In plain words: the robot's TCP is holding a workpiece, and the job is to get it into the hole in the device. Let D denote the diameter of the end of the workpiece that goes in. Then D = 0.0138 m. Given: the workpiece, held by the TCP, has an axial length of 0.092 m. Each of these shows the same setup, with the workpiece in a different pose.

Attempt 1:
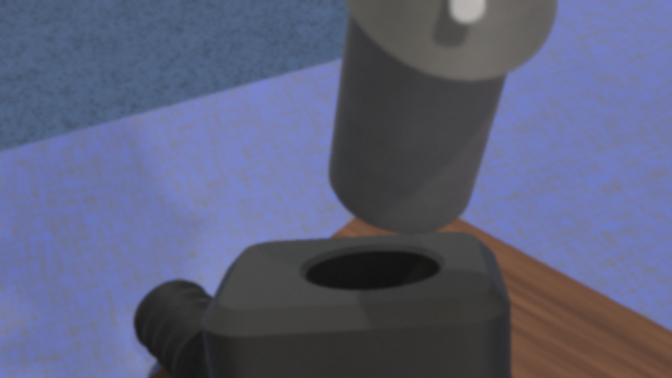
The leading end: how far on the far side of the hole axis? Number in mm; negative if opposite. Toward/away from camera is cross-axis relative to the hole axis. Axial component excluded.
-4.9
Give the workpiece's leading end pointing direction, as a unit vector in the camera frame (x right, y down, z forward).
[-0.20, 0.59, 0.78]

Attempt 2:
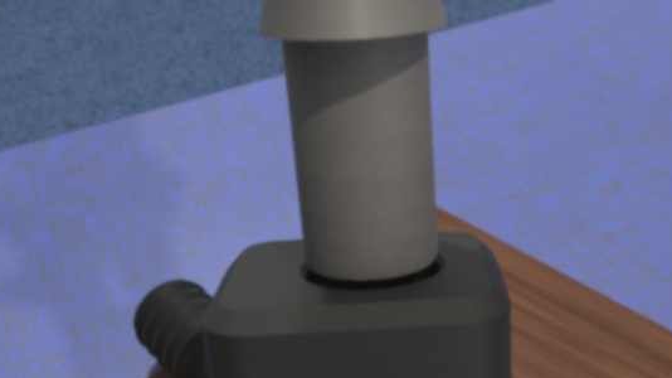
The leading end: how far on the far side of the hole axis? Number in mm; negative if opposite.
0.0
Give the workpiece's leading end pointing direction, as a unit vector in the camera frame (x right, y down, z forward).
[0.04, 0.91, 0.41]

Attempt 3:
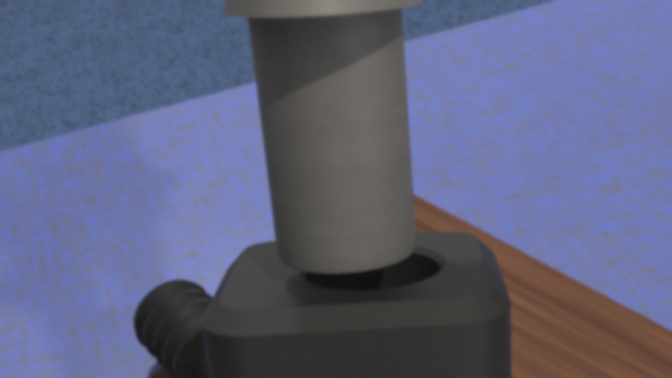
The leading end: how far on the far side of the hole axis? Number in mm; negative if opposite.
-3.4
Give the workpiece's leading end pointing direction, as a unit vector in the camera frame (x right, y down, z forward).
[0.05, 0.91, 0.41]

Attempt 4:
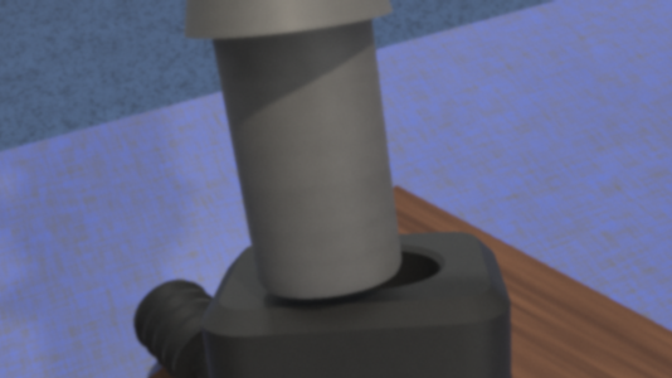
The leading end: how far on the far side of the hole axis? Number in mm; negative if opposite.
-7.3
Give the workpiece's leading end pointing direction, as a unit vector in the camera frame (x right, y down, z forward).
[0.10, 0.91, 0.41]

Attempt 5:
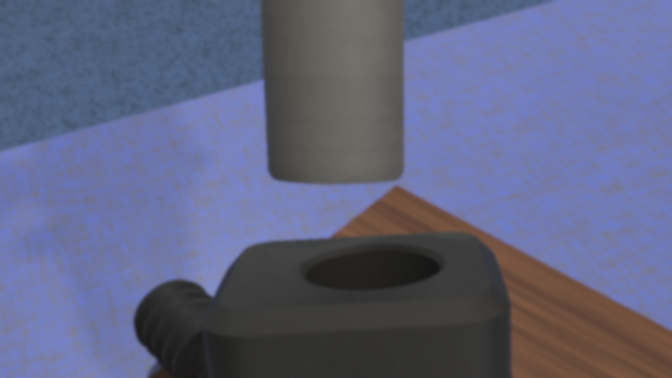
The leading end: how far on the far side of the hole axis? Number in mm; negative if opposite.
2.0
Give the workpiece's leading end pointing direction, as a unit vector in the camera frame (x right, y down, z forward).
[-0.01, 0.95, 0.30]

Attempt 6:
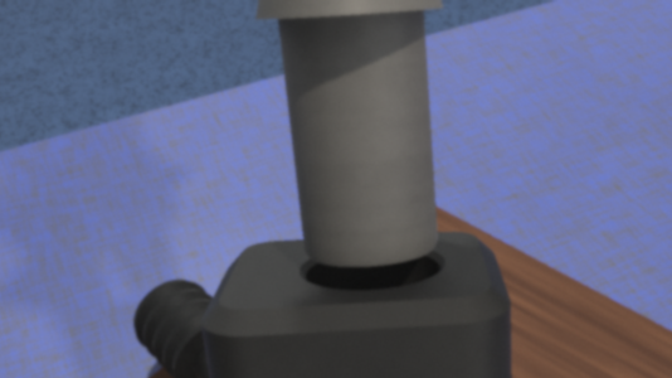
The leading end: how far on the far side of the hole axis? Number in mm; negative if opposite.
-0.1
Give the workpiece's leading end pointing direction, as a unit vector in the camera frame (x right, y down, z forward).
[0.06, 0.93, 0.37]

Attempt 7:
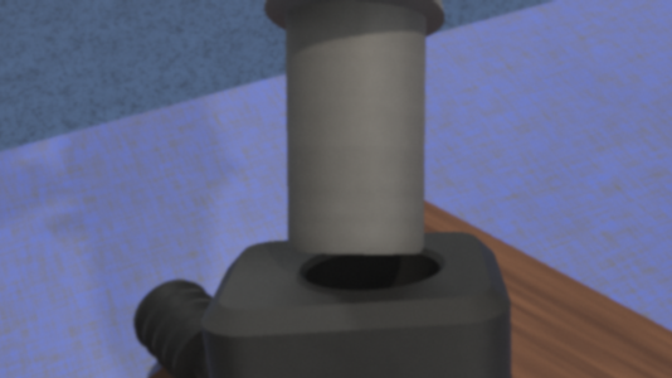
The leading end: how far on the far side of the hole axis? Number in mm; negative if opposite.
-1.3
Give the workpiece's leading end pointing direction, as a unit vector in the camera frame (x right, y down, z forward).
[-0.01, 0.99, 0.15]
